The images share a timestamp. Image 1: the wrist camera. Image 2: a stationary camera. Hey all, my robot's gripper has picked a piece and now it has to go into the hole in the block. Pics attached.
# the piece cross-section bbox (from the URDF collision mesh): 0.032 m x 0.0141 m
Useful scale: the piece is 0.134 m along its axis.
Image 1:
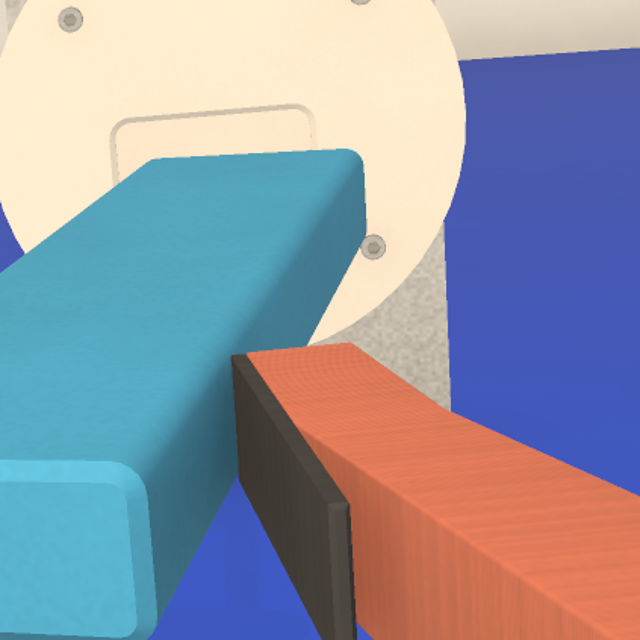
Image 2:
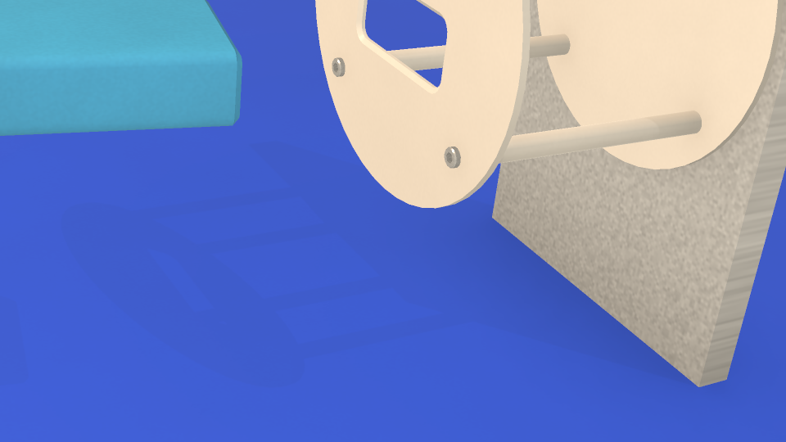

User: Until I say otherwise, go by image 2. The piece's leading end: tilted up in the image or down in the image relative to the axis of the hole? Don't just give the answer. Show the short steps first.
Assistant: Leading end at (222, 58)
30 mm back along its center line: (53, 62)
If it were straight, that would be at (60, 73)
The difference has a component of 11.3 px up in the image
At about 5.85 px/mm, that's 11.3 / 5.85 = 1.9 mm
Its back end leans asin(1.9 / 30) = 4° that way, so its leading end points down in the image
So: down

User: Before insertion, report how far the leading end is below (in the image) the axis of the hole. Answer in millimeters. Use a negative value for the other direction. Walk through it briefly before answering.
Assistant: Leading end at (222, 58), hole at (399, 28)
Gap along the axis ≈ 40.7 mm
Pushed straight in, it lands at (413, 40)
Its miss has a component of 12.9 px down in the image
Scale that way ≈ 5.08 px/mm
Offset = 12.9 / 5.08 = 2.5 mm
So: 2.5

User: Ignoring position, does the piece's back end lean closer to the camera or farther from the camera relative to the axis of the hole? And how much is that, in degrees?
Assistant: 10 degrees farther

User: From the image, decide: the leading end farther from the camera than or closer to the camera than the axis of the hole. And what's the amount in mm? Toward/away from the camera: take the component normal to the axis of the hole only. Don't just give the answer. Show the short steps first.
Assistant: Leading end at (222, 58), hole at (399, 28)
Gap along the axis ≈ 40.7 mm
Pushed straight in, it lands at (413, 40)
Its miss has a component of 13.6 px closer to the camera
Scale that way ≈ 2.56 px/mm
Offset = 13.6 / 2.56 = 5.3 mm
So: 5.3 mm closer
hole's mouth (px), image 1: (213, 159)
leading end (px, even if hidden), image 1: (253, 200)
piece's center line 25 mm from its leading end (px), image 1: (220, 237)
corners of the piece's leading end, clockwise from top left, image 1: (150, 165), (355, 155), (359, 236), (156, 243)
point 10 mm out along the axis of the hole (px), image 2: (355, 32)
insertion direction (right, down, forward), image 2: [0.86, -0.15, 0.48]
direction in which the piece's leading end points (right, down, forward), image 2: [0.94, -0.07, 0.33]
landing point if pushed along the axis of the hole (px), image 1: (249, 158)
